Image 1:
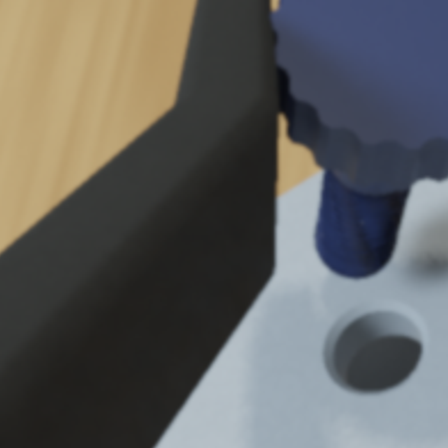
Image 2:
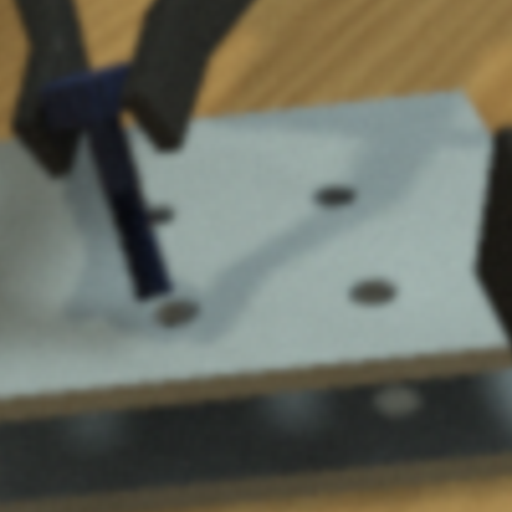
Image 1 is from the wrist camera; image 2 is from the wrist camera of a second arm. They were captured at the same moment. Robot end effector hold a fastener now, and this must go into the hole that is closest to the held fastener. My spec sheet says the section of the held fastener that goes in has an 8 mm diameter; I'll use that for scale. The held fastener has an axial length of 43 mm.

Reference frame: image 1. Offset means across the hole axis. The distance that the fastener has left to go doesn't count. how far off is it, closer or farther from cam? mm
farther, 6 mm

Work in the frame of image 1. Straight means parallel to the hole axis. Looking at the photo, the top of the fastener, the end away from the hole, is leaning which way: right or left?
right

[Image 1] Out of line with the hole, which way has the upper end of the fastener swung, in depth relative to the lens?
Toward the lens

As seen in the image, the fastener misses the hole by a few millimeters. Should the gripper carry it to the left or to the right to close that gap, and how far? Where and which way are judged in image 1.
To the left, 3 mm
